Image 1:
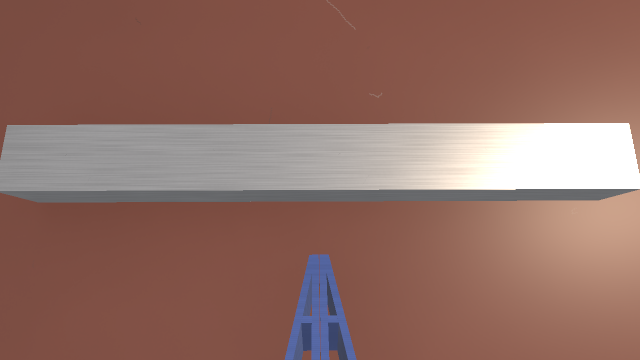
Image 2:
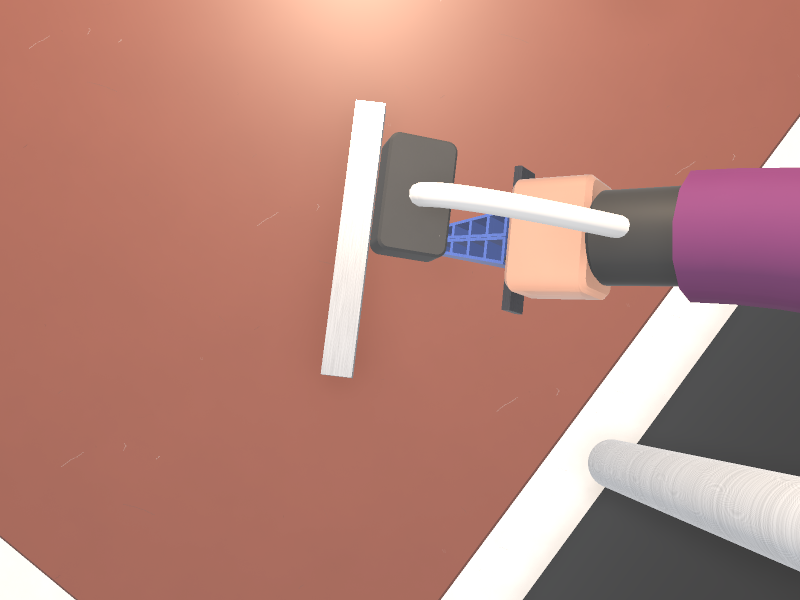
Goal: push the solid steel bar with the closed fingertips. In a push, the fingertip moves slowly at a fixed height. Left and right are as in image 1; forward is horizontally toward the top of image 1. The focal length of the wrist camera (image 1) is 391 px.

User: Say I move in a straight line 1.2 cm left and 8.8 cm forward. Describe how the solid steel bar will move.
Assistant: It slides, and turns clockwise by about 25° (seen from above).

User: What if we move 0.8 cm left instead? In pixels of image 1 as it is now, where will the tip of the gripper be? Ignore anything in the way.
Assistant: (294, 267)

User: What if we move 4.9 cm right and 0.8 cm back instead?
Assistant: (471, 293)
